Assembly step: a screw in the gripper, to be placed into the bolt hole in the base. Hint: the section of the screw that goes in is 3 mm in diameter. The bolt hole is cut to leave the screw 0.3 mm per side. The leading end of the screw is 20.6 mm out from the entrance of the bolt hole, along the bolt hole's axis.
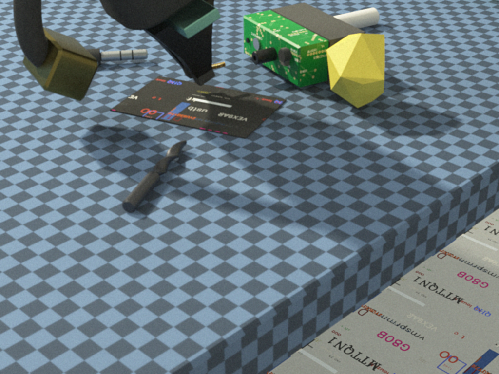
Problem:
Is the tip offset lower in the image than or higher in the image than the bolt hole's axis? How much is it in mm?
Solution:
0.5 mm higher

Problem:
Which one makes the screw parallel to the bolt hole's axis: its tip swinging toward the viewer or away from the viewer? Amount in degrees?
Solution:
Can't tell exactly from this view: somewhere between 10° toward and 29° away. I'd look again from closer, or from another side.

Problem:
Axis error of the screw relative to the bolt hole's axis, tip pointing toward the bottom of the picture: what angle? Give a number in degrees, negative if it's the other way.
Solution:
0

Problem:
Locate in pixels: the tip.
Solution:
(224, 64)

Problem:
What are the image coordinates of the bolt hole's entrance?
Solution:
(254, 58)

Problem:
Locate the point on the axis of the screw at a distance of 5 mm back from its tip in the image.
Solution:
(217, 65)

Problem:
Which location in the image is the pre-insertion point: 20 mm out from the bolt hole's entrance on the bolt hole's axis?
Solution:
(225, 64)

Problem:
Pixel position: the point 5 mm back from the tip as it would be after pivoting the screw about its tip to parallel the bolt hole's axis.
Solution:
(217, 65)

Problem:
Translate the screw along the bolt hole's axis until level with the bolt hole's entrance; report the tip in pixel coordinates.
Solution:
(254, 57)
